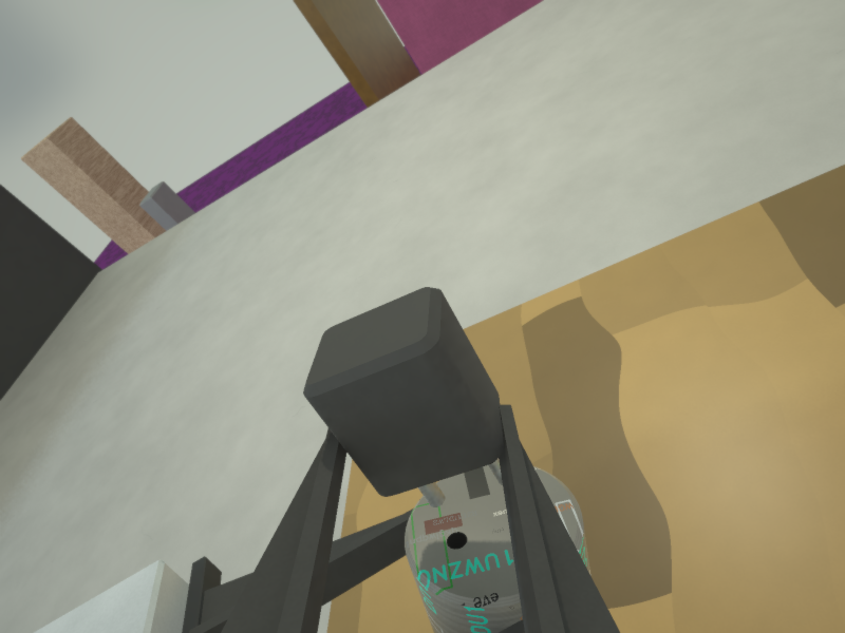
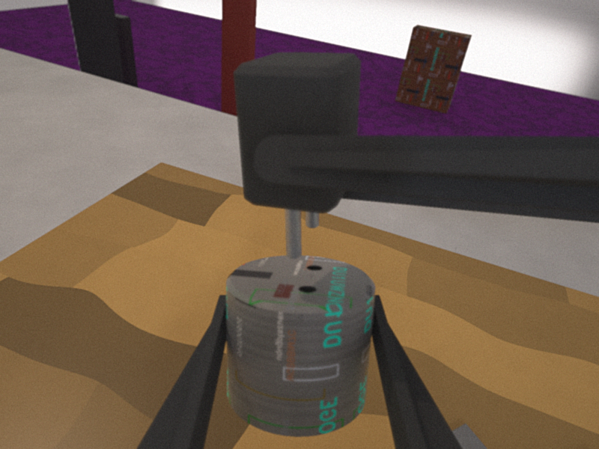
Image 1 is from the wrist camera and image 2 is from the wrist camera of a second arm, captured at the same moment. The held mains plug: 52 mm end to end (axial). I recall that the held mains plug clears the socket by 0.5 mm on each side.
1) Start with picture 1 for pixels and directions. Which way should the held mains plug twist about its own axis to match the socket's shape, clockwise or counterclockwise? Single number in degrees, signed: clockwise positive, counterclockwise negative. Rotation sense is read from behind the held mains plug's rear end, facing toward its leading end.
-9
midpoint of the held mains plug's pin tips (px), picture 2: [303, 240]
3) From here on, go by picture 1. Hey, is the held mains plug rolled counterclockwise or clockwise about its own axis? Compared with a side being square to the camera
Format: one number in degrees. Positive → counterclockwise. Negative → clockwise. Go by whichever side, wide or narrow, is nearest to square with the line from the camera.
-23
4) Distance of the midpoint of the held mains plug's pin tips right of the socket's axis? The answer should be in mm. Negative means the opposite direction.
-2.5
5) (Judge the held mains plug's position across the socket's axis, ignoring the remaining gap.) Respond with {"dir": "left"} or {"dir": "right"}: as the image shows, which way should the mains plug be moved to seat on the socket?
{"dir": "right"}
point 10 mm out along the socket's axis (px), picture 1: [486, 504]
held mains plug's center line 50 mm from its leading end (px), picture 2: [301, 66]
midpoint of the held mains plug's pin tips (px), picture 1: [472, 490]
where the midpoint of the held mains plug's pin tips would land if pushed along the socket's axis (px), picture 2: [302, 279]
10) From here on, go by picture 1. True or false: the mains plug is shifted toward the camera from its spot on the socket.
False
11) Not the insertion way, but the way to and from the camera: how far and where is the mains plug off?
2.6 mm too far from the camera
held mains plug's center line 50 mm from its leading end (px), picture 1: [374, 340]
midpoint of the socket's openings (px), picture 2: [311, 277]
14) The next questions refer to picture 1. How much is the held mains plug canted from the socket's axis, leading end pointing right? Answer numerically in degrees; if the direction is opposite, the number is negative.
+14
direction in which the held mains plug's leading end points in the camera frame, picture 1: [0.45, 0.77, 0.44]
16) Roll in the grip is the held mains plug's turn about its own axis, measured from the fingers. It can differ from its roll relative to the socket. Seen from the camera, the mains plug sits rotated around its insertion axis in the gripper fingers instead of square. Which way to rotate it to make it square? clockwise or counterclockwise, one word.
counterclockwise
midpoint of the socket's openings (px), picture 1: [492, 531]
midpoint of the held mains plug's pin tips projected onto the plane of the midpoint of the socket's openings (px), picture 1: [481, 526]
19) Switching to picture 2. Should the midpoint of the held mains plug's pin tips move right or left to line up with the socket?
right
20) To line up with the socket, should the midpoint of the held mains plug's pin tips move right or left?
right
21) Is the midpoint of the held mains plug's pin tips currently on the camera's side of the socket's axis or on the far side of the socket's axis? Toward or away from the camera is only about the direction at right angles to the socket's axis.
camera's side
